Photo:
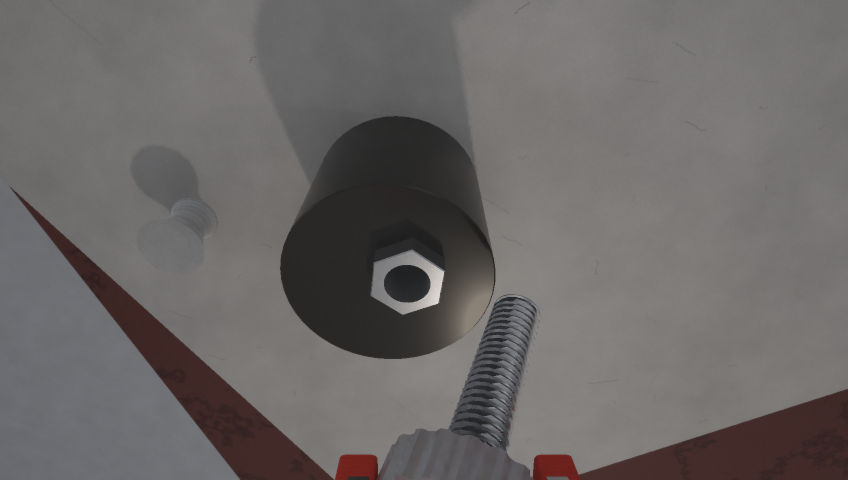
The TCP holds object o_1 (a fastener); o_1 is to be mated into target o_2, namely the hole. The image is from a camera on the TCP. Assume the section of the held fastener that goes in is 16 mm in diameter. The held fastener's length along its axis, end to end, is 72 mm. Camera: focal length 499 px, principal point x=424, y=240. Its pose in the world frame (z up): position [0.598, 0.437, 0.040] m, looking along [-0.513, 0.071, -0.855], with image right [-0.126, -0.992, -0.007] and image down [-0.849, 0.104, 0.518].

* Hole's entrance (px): x=407, y=284
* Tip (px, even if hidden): x=516, y=311
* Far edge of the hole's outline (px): x=410, y=302
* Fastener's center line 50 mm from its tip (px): x=476, y=443
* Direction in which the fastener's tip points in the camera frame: [0.34, -0.56, 0.76]
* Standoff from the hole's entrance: 12.1 mm
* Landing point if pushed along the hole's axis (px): x=511, y=289
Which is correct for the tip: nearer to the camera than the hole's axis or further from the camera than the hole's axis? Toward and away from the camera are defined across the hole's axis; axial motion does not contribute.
Further
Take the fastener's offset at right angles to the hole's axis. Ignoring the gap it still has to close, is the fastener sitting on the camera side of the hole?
No
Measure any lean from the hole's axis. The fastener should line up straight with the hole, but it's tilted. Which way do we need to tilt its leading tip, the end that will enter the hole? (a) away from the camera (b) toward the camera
a
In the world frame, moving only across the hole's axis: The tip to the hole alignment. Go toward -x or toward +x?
+x
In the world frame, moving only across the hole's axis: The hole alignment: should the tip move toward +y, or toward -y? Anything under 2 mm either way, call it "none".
+y
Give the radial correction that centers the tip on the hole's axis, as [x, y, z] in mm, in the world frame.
[6.5, 35.9, 0.0]
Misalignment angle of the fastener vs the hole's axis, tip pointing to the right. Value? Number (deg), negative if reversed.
20.1
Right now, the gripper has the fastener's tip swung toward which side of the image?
Right
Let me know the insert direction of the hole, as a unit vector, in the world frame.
[0.00, 0.00, -1.00]
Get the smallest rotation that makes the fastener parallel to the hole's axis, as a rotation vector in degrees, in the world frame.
[20, 2, 0]
